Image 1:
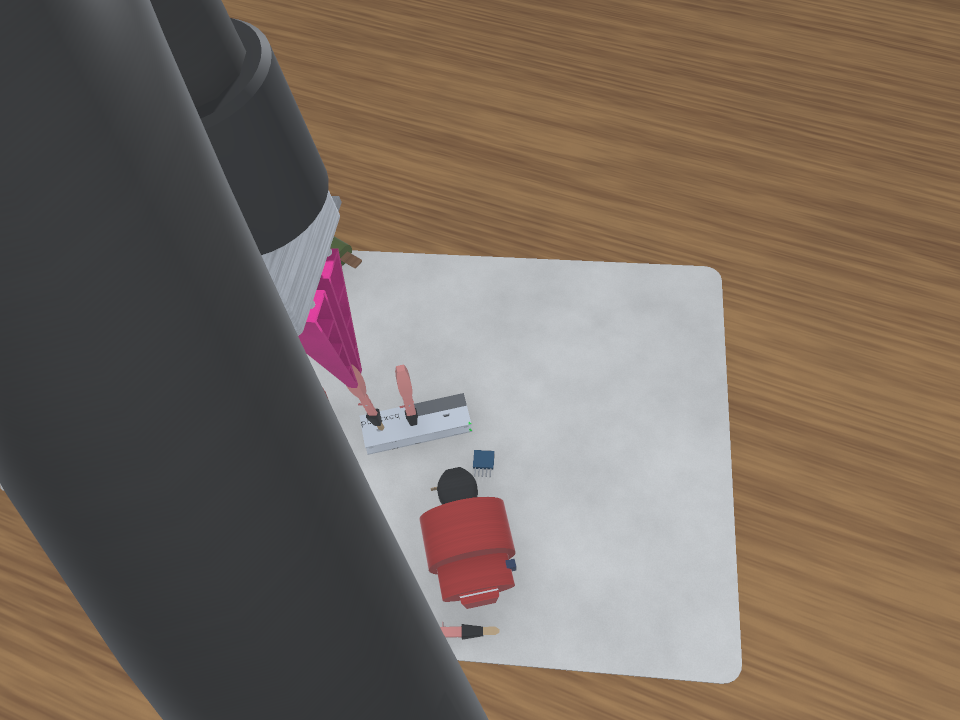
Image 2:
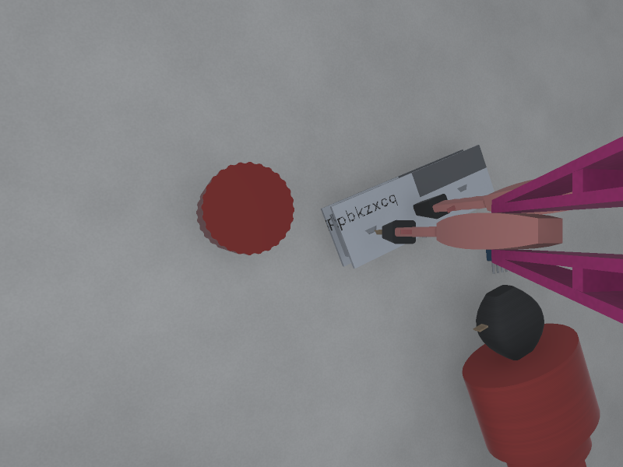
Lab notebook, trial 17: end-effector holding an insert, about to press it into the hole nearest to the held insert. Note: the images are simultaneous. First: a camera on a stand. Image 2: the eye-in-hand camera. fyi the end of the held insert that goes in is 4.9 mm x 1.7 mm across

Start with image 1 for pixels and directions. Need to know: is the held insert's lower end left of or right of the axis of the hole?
right
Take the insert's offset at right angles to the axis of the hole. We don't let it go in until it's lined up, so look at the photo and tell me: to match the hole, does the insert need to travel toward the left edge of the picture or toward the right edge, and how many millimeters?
Toward the left edge, 1 mm
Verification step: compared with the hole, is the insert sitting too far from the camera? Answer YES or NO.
NO
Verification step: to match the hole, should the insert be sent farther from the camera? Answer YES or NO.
YES
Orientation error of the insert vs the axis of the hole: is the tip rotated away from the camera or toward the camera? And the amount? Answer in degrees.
toward, 4°
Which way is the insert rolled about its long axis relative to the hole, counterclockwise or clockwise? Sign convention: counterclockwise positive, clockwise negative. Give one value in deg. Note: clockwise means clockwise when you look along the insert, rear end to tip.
-22
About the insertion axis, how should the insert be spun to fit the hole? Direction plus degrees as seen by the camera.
CCW 22°
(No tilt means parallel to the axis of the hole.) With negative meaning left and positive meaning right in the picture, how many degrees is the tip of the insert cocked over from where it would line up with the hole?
7°
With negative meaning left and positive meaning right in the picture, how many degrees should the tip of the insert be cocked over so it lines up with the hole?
-7°
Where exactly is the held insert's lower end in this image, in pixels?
[381, 429]
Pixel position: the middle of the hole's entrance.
[380, 429]
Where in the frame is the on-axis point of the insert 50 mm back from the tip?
[360, 392]
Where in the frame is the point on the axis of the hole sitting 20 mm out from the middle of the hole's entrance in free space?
[375, 415]
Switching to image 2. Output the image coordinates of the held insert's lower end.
[378, 232]
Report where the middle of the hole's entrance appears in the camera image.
[371, 230]
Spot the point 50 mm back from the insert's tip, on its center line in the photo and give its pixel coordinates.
[451, 231]
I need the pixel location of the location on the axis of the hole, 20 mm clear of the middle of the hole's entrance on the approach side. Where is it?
[400, 229]
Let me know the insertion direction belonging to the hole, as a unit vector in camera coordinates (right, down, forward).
[-0.33, 0.00, 0.94]
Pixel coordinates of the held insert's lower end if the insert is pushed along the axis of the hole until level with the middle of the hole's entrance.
[375, 232]
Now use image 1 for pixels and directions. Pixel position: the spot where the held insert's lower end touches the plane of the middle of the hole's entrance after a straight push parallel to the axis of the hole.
[382, 431]
